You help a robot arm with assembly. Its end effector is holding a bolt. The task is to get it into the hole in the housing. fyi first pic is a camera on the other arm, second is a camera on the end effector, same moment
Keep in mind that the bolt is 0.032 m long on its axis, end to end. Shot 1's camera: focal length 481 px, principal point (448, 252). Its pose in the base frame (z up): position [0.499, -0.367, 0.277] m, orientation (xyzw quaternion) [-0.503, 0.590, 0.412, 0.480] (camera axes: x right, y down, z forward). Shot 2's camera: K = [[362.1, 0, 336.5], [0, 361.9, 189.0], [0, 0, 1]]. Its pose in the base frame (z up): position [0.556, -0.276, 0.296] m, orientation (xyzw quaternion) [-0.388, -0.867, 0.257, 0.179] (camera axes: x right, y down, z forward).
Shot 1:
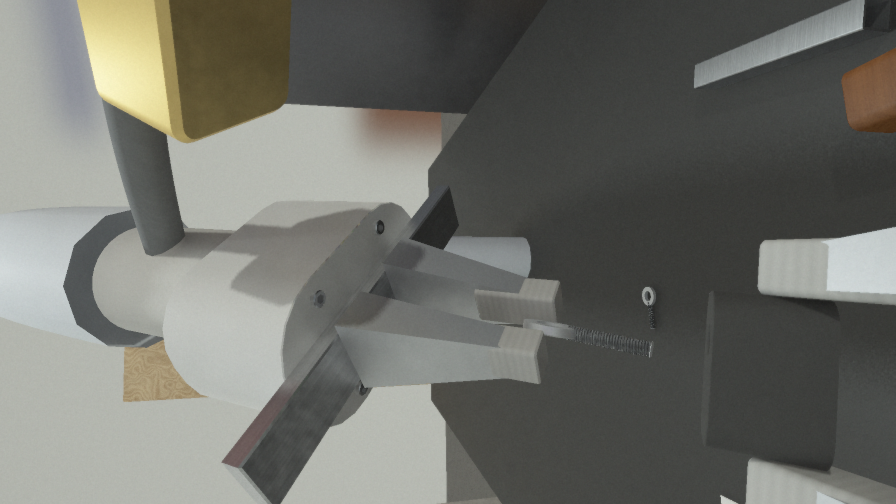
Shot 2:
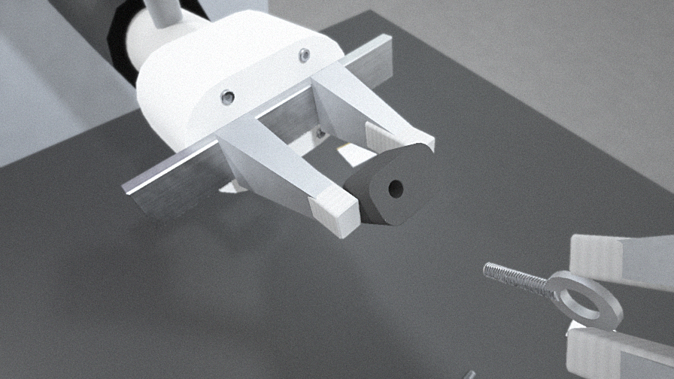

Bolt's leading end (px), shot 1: (652, 349)
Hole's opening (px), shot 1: (708, 339)
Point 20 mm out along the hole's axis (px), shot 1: (587, 324)
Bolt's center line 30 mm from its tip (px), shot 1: (532, 324)
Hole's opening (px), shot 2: (396, 189)
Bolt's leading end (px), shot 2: (488, 269)
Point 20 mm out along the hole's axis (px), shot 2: (448, 185)
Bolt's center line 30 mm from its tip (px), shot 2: (607, 308)
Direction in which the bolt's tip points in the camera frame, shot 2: [-0.43, -0.07, 0.90]
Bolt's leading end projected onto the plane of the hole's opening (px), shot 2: (461, 264)
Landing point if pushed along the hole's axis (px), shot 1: (698, 356)
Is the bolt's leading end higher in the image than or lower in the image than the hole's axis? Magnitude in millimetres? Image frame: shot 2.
Lower, 20 mm
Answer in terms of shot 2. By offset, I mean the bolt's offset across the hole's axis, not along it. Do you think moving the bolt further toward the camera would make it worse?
No
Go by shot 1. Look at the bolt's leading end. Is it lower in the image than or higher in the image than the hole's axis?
Lower
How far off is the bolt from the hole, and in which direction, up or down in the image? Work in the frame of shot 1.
3 mm down
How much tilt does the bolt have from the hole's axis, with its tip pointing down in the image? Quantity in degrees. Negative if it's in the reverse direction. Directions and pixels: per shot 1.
4
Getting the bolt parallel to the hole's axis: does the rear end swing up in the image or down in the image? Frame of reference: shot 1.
Down
